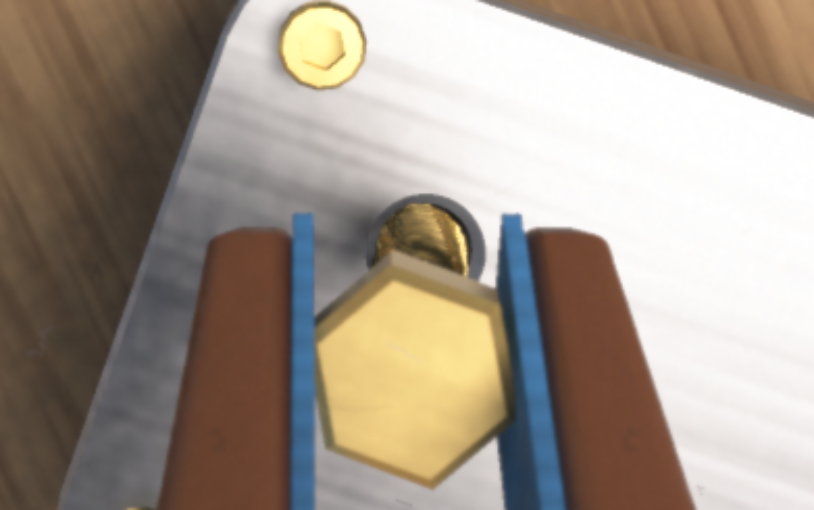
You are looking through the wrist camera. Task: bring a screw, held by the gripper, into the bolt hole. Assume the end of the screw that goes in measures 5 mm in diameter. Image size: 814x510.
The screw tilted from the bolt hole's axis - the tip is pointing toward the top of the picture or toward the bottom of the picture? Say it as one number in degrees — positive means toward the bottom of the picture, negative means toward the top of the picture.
4.6
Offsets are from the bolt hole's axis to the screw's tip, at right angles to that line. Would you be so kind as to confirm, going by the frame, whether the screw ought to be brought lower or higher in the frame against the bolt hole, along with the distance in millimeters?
Lower, 0.8 mm
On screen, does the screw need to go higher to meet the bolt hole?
No
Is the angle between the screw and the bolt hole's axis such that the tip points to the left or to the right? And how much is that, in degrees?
4.4° right
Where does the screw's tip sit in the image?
[420, 247]
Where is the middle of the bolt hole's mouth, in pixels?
[425, 253]
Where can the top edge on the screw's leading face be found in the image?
[420, 204]
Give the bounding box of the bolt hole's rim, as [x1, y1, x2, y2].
[378, 206, 473, 300]
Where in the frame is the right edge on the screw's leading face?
[464, 248]
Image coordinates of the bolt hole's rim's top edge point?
[426, 206]
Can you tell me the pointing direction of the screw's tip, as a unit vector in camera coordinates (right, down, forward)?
[0.08, 0.02, 1.00]
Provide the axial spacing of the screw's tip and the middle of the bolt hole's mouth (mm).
1.7
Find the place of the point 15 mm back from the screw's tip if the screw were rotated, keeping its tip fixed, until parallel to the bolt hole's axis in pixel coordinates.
[441, 329]
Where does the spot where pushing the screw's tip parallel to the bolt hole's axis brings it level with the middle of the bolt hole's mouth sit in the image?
[418, 239]
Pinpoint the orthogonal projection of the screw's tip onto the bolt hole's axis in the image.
[427, 261]
